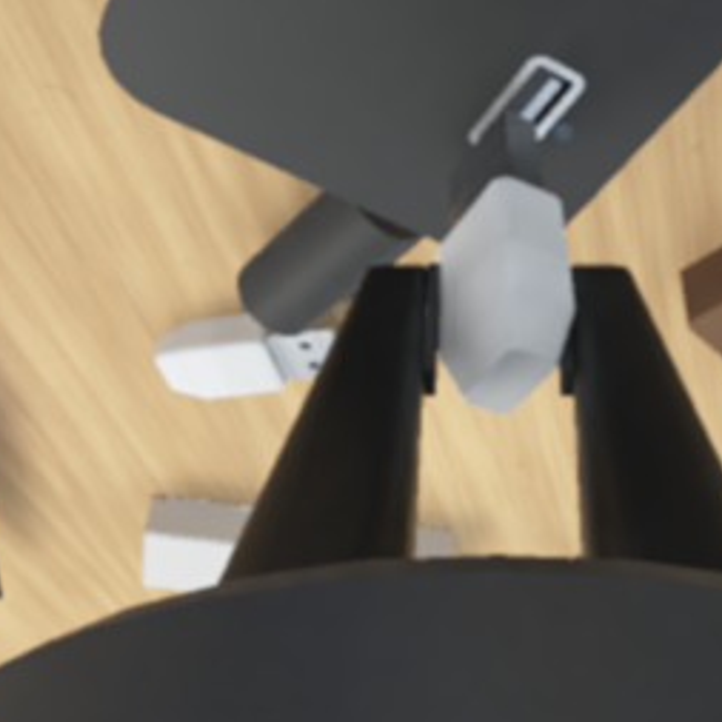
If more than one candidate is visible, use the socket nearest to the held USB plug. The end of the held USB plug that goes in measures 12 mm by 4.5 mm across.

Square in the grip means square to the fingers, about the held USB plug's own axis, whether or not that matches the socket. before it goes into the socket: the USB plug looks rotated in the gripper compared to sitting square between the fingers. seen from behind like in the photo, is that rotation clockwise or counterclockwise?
clockwise
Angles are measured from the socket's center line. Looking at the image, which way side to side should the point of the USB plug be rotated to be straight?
Right
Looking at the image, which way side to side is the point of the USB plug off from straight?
Left
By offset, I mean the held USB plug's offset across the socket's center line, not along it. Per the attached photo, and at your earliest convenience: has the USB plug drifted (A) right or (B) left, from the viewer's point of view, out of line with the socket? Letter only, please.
B
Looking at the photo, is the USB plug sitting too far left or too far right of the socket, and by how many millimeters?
Too far left, 4 mm
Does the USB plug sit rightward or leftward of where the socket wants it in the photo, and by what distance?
Leftward, 4 mm
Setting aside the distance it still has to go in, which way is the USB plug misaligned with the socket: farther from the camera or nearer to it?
Farther
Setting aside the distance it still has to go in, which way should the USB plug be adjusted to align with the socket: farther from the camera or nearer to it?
Nearer
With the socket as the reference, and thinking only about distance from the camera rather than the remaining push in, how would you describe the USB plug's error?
Further from the camera than the target
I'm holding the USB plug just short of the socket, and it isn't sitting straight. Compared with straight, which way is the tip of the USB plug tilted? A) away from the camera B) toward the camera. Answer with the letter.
B
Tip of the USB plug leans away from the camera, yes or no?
No
